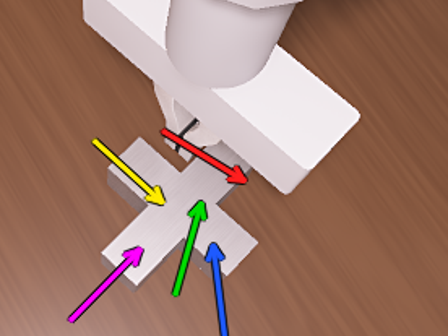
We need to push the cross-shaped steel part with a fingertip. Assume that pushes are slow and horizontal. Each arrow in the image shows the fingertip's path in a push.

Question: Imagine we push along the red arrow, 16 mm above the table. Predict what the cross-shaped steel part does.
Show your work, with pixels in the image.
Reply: The push goes from [163, 131] to [243, 180].
In the image, it goes mostly right.
The center of mass is at [179, 211].
The push's line passes above the center of mass.
Pushing right, above the center of mass, turns it clockwise.
Answer: It slides, and turns clockwise by about 35° (seen from above).
